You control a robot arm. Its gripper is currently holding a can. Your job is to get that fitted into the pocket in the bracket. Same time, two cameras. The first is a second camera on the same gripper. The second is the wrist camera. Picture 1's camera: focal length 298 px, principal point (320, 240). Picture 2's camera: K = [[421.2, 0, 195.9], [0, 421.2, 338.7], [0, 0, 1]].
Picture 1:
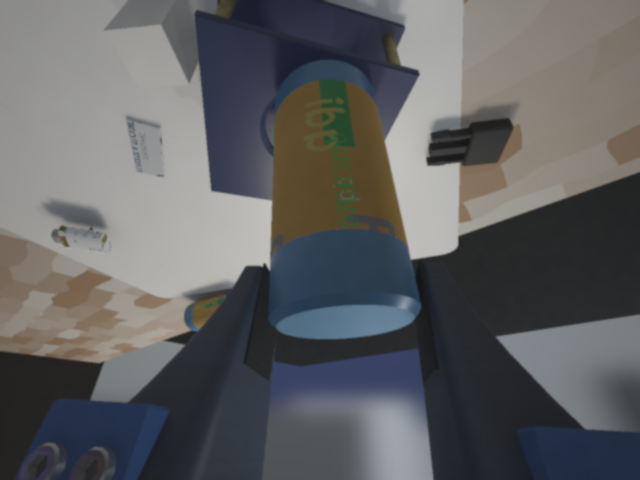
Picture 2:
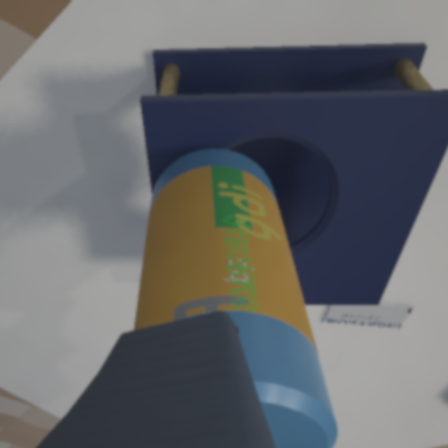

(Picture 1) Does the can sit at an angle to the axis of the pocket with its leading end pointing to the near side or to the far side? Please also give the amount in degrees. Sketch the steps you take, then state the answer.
If it were straight, the can would be seen about 34° from end-on
It's seen about 37° from end-on
Its tail end leans 37 - 34 = 3° to the far side, so its leading end points to the near side
Answer: Near side, 3°

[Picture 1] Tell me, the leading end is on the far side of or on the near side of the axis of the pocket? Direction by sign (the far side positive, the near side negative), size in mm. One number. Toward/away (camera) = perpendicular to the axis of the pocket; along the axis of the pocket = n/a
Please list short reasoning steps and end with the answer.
Picture 1: leading end at (324, 106), pocket at (312, 135)
Picture 2: leading end at (212, 208), pocket at (263, 206)
Let g be the gap along the axis, d the offset away from picture 1's camera, and s the offset to the right in picture 1
s ≈ 4.7 mm
In picture 1 it looks -10.6 mm out along the axis: 0.62 g + 0.78 d - 0.02 s = -10.6
In picture 2 it looks -15.4 mm across the axis (right is positive): 1.0 d - 0.03 s = -15.4
Solving: g = 2.3 mm, d = -15.3 mm
Answer: -15.3
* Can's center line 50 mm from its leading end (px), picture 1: (334, 215)
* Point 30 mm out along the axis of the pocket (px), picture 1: (311, 187)
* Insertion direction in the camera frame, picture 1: [0.01, -0.85, 0.53]
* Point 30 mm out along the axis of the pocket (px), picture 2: (271, 271)
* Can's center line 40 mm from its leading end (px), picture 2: (217, 293)
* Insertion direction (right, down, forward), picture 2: [0.03, -0.78, 0.63]
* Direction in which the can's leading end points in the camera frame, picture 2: [-0.01, -0.73, 0.68]
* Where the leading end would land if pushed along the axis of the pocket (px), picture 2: (212, 203)
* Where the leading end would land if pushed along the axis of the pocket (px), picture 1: (324, 102)

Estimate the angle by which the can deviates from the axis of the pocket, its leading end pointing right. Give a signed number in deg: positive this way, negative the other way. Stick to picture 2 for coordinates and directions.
-3

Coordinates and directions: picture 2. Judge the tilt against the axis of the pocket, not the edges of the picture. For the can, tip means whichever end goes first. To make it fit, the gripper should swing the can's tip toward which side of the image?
Right
